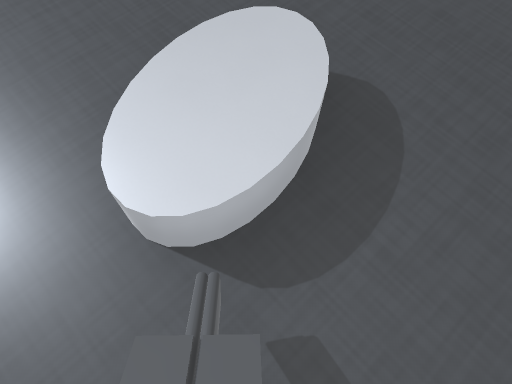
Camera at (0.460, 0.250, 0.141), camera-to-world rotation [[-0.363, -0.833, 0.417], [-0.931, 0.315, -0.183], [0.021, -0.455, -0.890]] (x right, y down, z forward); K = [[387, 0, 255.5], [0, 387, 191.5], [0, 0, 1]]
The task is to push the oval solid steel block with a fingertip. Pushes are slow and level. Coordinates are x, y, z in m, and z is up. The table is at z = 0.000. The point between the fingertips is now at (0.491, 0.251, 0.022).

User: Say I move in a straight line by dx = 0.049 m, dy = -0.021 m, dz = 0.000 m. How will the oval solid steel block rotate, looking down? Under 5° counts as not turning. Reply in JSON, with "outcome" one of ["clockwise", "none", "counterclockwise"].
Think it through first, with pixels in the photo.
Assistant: The push goes from (209, 288) to (222, 142).
In the photo, it goes mostly up.
The center of mass is at (225, 119). Projected to the push's height, it's at (224, 107).
The push's line passes through the center of mass.
Pushing up, through the center of mass, slides it with almost no turn.
Answer: {"outcome": "none"}

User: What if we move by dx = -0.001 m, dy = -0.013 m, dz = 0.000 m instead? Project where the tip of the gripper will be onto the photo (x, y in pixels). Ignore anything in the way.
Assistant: (250, 275)
